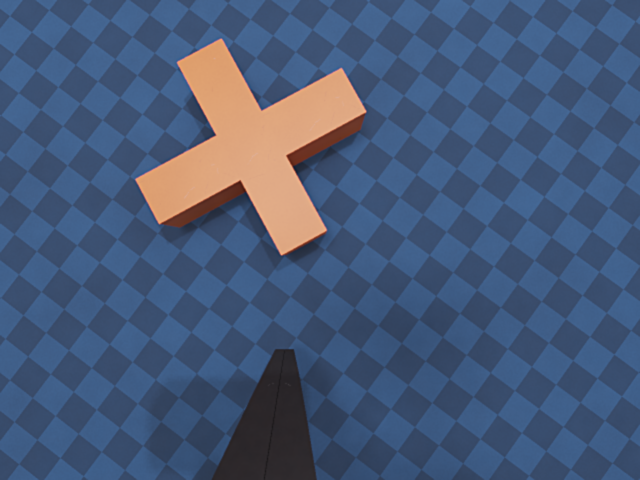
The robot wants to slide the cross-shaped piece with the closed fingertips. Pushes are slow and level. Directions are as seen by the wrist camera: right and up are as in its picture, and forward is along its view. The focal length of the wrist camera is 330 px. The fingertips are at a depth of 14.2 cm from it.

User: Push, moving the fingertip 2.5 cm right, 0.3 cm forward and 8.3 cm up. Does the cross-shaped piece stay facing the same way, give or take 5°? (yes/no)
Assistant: no
